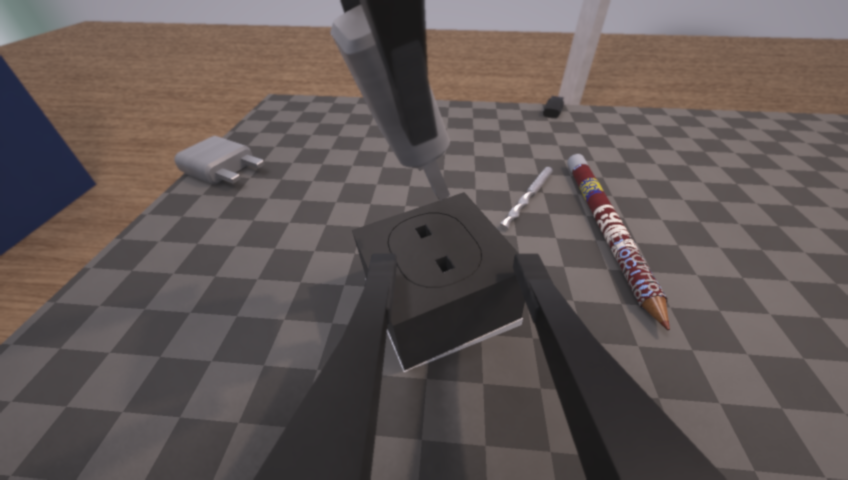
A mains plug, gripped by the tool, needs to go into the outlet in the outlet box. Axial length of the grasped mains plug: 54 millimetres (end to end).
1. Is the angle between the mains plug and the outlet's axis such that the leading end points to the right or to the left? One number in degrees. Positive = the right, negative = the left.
+16
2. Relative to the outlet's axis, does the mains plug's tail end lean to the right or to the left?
Left
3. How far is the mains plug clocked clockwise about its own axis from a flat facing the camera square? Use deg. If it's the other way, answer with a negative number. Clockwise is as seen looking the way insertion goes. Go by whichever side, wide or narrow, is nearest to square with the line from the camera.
-7
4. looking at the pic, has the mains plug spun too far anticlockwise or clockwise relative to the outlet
clockwise
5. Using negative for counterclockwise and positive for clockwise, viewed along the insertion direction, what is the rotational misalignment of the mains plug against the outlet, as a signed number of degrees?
+4°
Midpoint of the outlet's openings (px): (433, 246)
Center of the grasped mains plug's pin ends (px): (431, 179)
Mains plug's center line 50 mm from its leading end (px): (367, 35)
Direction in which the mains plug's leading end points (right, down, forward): [0.35, 0.65, 0.68]
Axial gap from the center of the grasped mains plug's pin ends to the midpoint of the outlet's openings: 35 mm
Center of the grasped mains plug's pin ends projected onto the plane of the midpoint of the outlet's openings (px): (436, 246)
